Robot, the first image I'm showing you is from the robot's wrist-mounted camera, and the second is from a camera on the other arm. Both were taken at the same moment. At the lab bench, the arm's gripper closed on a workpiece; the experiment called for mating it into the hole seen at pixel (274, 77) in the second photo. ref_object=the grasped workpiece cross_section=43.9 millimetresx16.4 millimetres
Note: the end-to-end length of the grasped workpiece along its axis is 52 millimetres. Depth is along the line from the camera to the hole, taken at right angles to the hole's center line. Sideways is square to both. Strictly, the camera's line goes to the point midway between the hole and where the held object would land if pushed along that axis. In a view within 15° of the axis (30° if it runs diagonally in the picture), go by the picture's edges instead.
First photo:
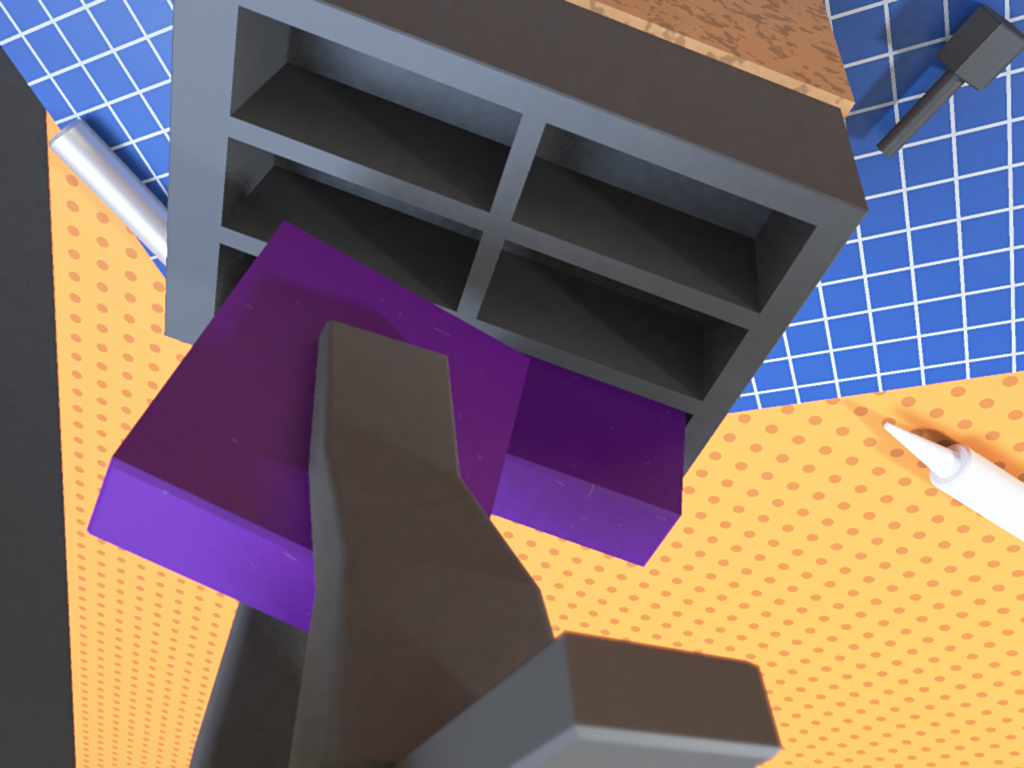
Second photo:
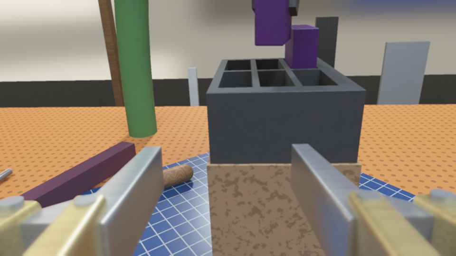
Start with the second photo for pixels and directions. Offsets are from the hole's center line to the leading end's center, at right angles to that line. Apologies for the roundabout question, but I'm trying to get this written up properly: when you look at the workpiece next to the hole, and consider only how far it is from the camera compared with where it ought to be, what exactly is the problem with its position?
It's too far from the camera
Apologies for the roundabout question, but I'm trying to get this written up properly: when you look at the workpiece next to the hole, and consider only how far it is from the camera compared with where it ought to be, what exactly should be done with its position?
Move it closer to the camera
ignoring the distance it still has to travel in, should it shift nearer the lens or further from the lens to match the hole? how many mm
nearer the lens, 14.3 mm
